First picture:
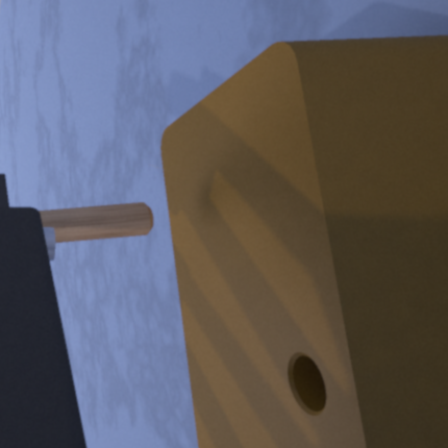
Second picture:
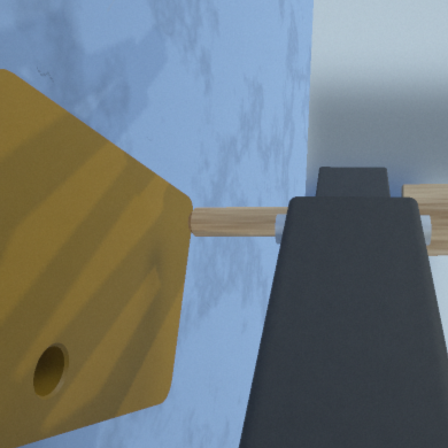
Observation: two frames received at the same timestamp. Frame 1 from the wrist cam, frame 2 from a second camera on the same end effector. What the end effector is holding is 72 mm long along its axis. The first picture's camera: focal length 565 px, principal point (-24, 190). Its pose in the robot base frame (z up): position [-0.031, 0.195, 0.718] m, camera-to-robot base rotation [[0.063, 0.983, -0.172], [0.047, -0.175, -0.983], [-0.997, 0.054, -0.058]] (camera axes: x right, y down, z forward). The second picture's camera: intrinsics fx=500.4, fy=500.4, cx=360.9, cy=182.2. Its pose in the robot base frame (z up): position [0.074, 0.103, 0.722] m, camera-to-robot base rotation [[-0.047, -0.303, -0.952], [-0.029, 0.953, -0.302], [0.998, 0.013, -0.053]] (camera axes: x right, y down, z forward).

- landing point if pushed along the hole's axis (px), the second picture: (157, 221)
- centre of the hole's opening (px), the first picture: (305, 383)
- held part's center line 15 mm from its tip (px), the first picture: (81, 224)
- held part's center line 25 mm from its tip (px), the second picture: (292, 221)
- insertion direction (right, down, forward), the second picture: [-1.00, -0.01, 0.05]
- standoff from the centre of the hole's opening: 8.7 mm
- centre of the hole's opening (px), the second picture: (52, 370)
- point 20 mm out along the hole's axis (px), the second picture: (167, 374)
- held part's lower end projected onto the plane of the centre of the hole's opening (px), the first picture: (188, 215)
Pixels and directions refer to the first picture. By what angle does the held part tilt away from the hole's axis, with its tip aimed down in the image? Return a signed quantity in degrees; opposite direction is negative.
-1
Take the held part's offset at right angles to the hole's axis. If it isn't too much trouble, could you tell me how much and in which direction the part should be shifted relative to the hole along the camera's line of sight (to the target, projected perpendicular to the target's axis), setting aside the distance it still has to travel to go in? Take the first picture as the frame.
32.5 mm toward the camera
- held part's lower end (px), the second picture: (192, 221)
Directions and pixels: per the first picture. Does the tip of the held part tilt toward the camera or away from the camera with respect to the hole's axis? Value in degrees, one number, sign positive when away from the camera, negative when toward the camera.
-1
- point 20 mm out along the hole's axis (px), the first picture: (175, 393)
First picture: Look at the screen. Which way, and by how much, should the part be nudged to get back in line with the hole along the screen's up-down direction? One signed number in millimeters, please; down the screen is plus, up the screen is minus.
+30.4 mm
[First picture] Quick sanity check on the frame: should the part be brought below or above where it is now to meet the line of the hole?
Below
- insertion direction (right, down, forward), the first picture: [1.00, -0.05, 0.06]
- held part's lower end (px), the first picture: (149, 218)
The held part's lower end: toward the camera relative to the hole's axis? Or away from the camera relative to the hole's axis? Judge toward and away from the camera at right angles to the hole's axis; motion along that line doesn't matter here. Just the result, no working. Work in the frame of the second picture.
away
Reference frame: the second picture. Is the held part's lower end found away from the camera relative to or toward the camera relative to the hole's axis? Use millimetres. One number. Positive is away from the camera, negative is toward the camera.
+32.9
